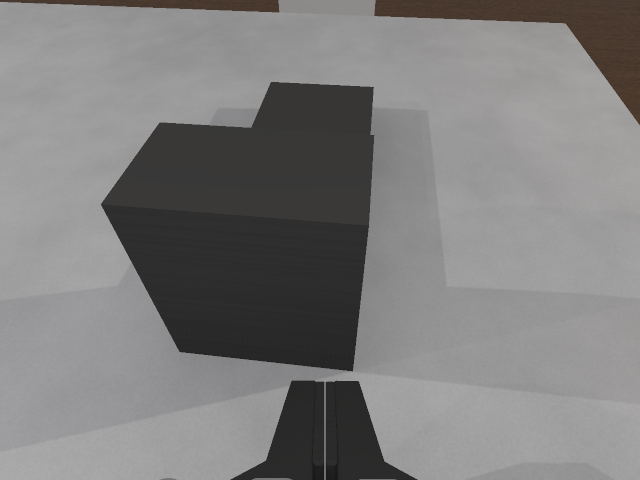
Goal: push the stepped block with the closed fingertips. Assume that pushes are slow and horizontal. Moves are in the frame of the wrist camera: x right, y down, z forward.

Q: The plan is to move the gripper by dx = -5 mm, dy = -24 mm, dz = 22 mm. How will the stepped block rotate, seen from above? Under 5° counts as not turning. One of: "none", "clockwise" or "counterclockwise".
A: none

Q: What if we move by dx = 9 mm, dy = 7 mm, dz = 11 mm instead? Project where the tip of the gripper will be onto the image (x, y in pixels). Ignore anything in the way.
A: (358, 432)

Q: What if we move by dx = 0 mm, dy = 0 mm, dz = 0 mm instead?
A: (323, 423)
